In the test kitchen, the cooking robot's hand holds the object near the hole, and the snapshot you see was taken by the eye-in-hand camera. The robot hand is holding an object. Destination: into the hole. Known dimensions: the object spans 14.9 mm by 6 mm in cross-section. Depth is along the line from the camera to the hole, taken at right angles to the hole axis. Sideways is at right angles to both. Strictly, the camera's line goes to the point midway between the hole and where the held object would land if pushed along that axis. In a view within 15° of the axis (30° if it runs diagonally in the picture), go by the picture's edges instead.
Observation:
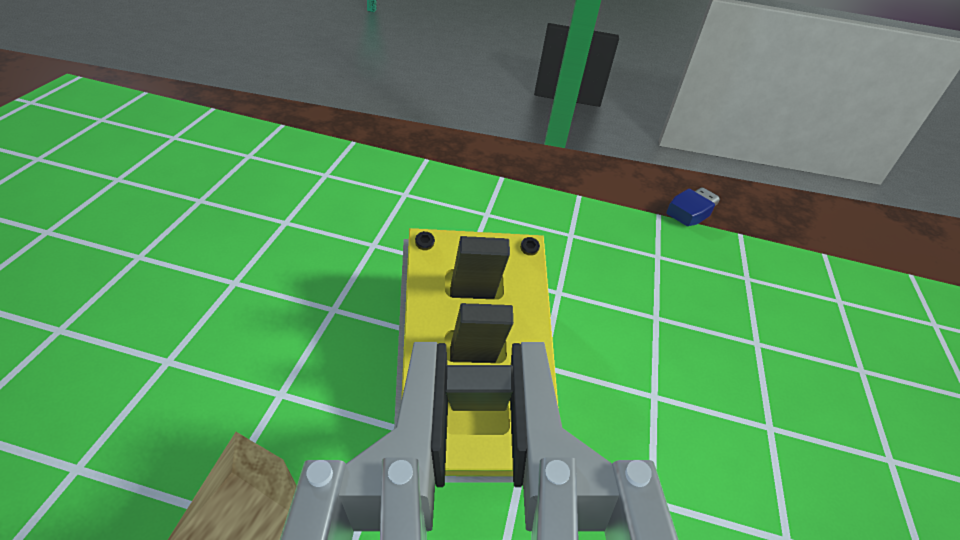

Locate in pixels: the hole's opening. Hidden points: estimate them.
[476, 416]
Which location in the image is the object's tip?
[479, 399]
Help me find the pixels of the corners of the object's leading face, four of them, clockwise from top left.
[453, 390], [504, 390], [504, 409], [453, 409]
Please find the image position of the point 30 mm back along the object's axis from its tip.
[479, 381]
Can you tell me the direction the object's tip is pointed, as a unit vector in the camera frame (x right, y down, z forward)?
[0.00, 0.35, 0.94]
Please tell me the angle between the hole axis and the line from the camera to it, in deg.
17°
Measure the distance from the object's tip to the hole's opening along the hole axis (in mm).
16.9 mm
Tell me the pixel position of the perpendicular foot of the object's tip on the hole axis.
[484, 400]
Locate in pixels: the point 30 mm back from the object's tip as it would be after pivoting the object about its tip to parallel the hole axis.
[496, 361]
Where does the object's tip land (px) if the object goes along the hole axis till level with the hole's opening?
[471, 416]
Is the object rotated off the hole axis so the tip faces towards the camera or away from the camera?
away
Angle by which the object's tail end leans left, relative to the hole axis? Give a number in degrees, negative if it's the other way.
3
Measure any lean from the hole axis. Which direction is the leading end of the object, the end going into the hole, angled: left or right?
right
